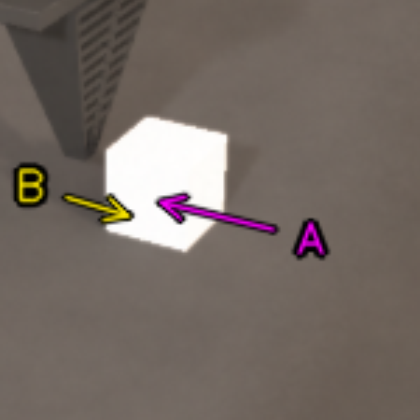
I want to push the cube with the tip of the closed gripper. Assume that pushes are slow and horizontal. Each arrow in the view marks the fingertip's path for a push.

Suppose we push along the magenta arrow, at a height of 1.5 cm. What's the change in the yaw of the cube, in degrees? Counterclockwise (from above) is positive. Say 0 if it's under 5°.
-23

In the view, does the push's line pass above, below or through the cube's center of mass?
Below it
